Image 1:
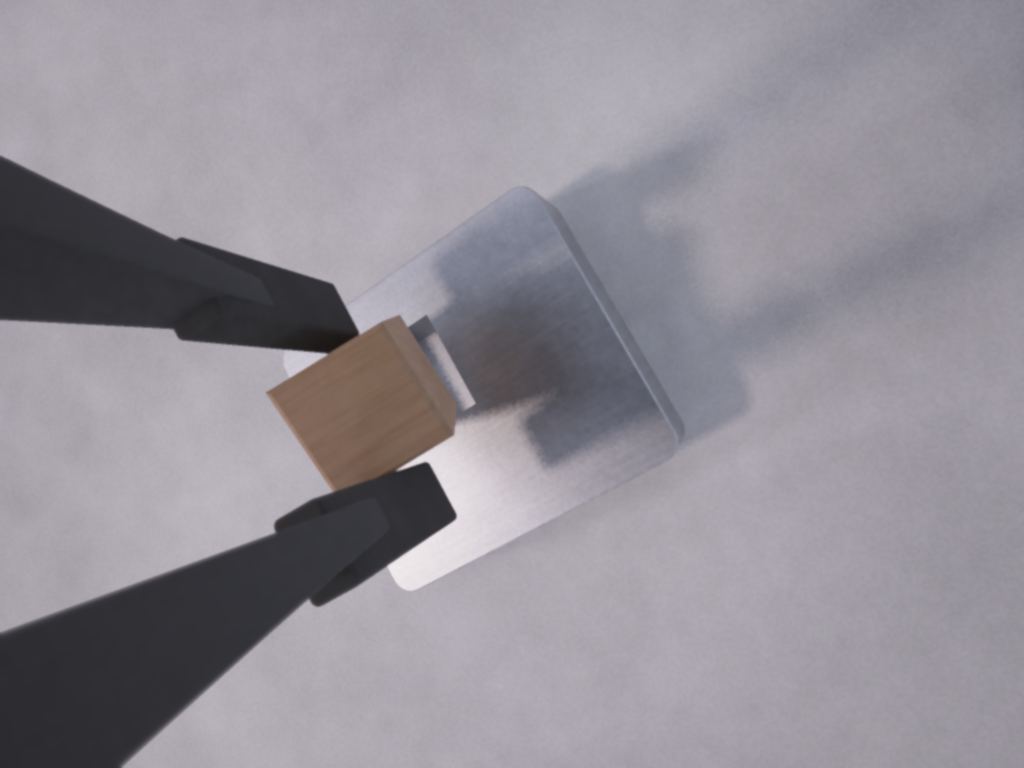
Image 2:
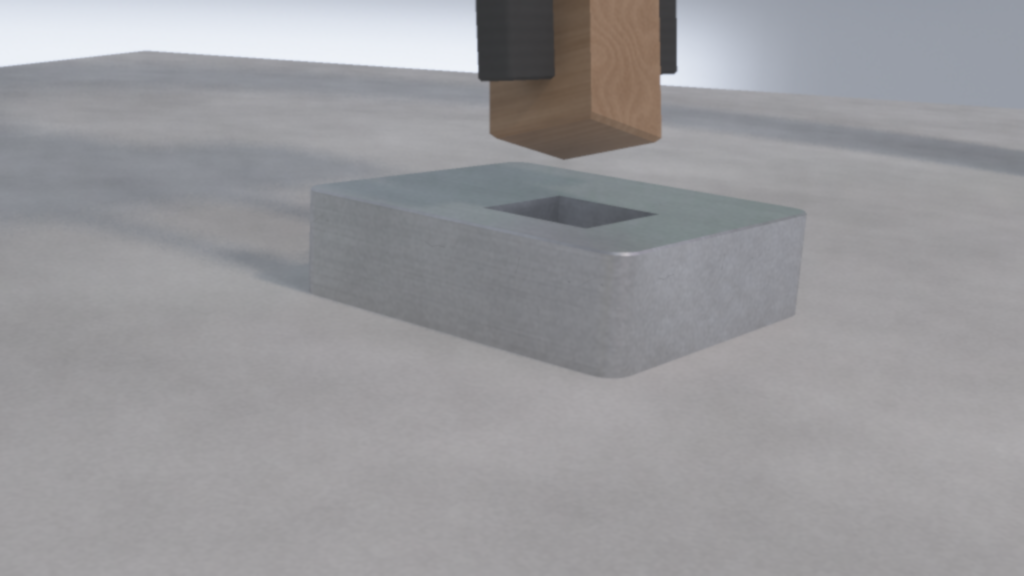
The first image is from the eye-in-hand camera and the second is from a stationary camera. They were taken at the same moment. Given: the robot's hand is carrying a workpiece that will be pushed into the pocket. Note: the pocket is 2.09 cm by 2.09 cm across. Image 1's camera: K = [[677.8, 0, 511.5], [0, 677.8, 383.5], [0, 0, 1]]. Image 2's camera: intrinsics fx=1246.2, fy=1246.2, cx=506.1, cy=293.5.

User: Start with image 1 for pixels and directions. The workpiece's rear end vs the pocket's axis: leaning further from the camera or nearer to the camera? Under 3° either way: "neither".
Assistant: Nearer
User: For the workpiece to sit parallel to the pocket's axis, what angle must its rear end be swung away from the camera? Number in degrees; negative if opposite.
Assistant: 21
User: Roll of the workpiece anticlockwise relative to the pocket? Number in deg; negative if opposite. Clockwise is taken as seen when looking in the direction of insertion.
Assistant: 0
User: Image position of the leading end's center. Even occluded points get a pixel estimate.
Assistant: (383, 387)
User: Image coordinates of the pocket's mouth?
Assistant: (411, 384)
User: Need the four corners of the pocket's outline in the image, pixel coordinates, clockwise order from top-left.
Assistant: (350, 365), (426, 314), (475, 403), (395, 451)
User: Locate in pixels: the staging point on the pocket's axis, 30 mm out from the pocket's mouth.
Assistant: (329, 394)
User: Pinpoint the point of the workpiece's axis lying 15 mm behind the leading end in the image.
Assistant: (373, 399)
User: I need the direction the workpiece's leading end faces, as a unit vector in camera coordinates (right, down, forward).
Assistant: [-0.07, -0.14, 0.99]
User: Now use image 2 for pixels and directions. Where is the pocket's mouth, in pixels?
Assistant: (571, 211)
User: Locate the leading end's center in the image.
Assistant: (576, 140)
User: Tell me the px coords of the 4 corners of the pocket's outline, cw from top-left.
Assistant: (483, 207), (559, 195), (659, 214), (586, 228)
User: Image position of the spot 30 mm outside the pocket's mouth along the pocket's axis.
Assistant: (584, 26)
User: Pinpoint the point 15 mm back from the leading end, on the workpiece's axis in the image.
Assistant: (575, 52)
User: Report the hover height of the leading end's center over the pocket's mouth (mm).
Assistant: 11.7
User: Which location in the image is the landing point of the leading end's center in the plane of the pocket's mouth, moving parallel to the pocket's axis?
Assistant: (571, 210)
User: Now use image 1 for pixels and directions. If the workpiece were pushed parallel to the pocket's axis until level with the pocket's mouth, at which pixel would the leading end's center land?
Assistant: (411, 383)
